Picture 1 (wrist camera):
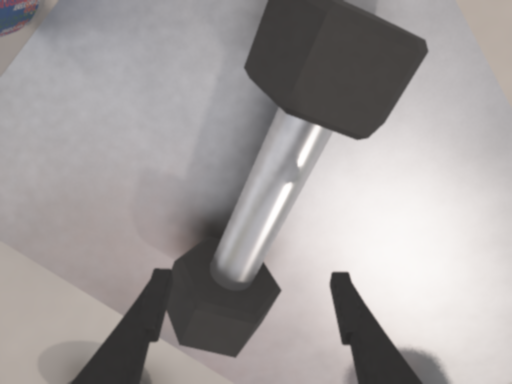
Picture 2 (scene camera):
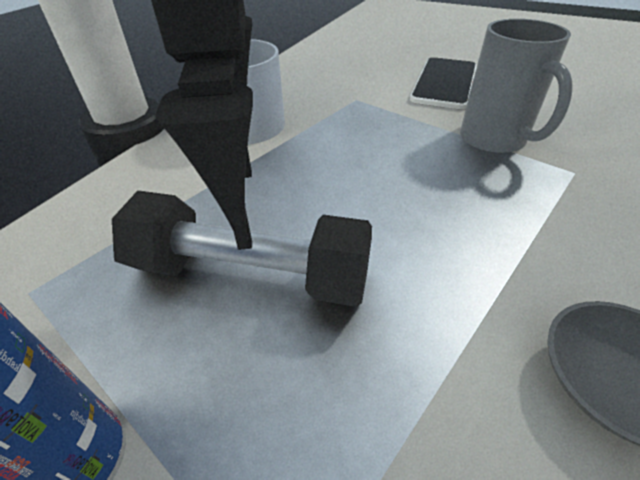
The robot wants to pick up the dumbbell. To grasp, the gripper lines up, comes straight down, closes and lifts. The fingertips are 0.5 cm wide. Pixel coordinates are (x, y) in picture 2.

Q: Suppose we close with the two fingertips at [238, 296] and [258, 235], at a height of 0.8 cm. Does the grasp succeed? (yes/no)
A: yes
